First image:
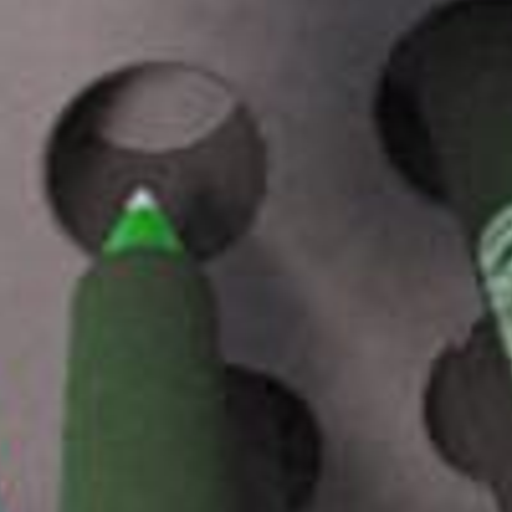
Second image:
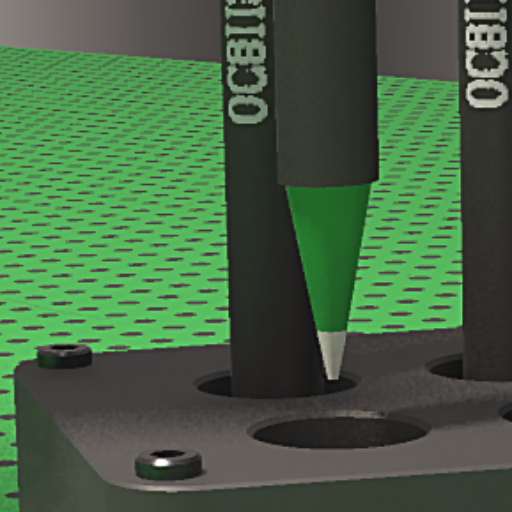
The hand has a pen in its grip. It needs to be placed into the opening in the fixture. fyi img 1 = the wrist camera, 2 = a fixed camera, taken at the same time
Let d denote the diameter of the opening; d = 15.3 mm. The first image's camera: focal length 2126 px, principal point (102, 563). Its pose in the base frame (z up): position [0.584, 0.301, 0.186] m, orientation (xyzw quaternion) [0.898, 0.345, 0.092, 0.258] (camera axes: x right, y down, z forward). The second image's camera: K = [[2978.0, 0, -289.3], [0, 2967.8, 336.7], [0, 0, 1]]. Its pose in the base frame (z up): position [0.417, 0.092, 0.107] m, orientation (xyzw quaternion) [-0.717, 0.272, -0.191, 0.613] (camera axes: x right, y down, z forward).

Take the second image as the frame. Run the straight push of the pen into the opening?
Yes. It's lined up and straight, so slide it straight in.
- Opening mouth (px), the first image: (156, 175)
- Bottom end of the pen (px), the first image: (142, 197)
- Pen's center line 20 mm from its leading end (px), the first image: (143, 327)
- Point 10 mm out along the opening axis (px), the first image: (157, 233)
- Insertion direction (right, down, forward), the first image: [0.01, -0.53, 0.85]
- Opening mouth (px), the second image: (338, 429)
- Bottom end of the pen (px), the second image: (333, 378)
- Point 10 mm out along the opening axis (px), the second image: (336, 319)
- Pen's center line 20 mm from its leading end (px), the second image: (327, 155)
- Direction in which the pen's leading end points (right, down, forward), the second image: [0.06, 0.98, 0.18]
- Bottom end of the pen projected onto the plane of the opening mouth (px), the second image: (334, 431)
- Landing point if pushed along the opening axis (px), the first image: (142, 170)
